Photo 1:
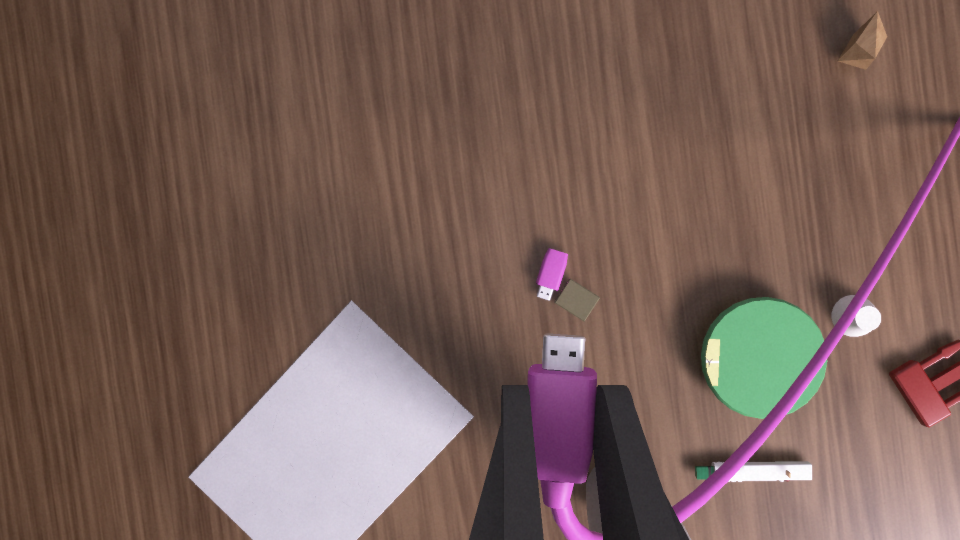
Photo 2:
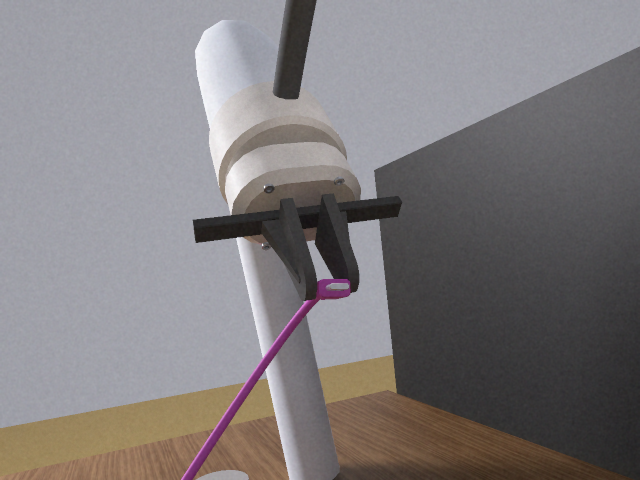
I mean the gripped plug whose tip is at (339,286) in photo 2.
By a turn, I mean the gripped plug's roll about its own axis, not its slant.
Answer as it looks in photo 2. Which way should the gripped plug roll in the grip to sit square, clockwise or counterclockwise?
Counterclockwise
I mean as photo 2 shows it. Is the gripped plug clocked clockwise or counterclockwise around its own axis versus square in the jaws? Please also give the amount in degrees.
9° clockwise
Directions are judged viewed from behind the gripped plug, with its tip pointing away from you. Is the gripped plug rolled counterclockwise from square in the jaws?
Yes
